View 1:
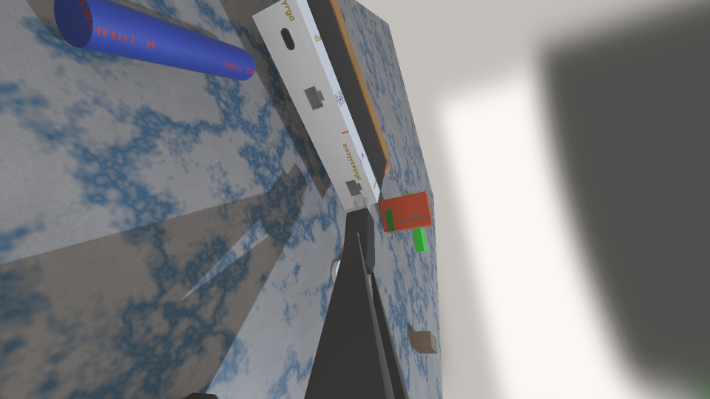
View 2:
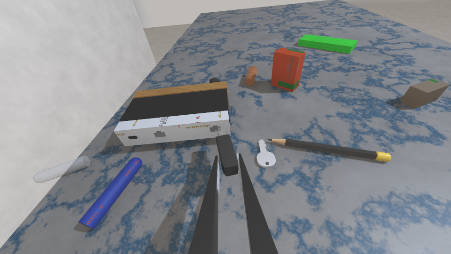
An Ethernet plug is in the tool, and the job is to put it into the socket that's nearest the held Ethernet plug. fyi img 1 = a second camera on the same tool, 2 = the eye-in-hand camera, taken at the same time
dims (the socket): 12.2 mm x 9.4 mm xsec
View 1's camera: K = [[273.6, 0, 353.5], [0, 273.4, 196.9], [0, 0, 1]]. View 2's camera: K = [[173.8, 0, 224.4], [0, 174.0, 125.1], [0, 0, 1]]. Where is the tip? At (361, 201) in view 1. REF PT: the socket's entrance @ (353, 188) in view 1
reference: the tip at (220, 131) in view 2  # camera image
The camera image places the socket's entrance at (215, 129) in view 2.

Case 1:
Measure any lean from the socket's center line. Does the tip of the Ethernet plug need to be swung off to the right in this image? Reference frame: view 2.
Yes.
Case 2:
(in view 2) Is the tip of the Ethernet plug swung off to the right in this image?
No.
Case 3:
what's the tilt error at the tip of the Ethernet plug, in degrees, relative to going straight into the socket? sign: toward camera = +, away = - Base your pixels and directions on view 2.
-7°
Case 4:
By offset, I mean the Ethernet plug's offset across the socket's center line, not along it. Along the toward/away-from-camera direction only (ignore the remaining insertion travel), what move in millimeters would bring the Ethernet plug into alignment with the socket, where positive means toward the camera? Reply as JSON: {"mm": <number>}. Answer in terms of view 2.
{"mm": -5.9}
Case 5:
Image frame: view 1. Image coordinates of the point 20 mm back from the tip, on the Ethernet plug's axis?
(360, 223)
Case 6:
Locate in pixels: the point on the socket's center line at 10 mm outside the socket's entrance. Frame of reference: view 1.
(350, 196)
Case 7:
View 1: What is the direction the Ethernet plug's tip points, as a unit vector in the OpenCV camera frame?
[0.04, -0.65, 0.75]
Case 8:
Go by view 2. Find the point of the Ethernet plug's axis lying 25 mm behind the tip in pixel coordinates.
(224, 147)
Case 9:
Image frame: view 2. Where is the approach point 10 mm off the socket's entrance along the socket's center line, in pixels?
(215, 135)
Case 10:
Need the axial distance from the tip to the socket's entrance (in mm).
9.5 mm
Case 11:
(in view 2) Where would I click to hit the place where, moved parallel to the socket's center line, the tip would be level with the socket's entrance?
(220, 125)
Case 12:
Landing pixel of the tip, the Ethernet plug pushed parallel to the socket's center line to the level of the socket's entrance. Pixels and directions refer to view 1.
(363, 193)
